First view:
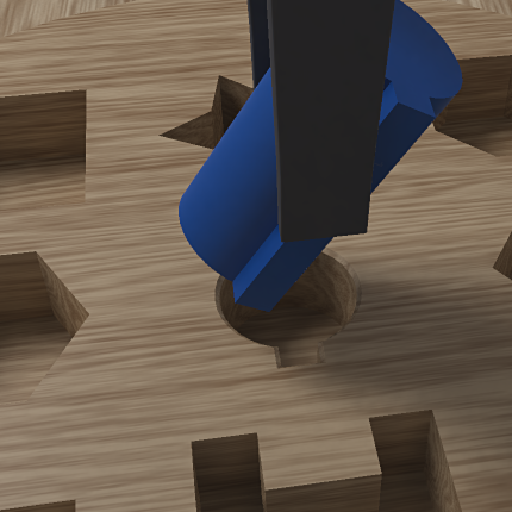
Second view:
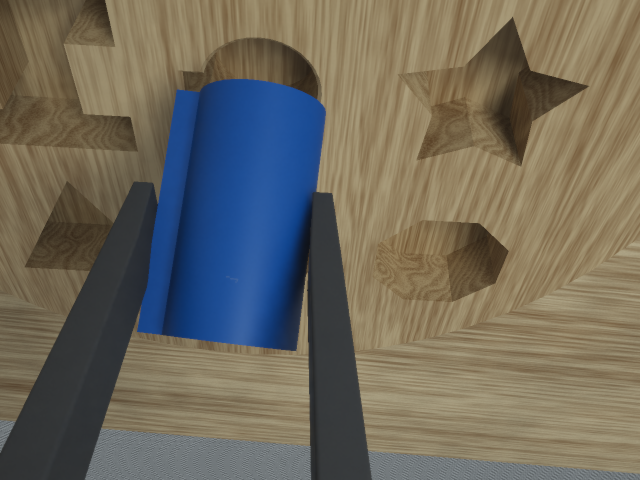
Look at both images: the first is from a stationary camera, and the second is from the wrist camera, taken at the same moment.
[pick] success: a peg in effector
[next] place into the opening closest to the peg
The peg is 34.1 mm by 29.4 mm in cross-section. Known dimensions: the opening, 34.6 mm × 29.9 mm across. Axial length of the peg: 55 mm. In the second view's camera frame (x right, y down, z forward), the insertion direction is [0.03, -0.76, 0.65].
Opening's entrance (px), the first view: [288, 291]
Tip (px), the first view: [243, 233]
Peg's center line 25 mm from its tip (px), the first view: [305, 152]
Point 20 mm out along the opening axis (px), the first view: [286, 224]
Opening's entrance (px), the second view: [260, 91]
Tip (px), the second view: [263, 105]
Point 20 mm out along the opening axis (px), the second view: [252, 143]
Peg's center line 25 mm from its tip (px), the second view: [248, 210]
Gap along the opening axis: 0.016 m
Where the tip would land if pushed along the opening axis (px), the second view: [269, 63]
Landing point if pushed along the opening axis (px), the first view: [247, 287]
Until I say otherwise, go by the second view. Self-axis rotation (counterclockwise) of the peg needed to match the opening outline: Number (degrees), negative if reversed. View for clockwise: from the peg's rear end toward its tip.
0.0
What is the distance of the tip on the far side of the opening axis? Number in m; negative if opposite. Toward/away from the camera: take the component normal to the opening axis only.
-0.009
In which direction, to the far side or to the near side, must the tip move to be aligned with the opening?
Far side
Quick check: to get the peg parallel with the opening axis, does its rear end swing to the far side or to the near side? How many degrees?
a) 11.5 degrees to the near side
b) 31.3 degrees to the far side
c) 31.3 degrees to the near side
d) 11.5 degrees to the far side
c
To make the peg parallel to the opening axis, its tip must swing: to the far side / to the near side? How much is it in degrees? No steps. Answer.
31.3 degrees to the far side
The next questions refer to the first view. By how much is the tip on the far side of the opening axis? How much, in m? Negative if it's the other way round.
0.002
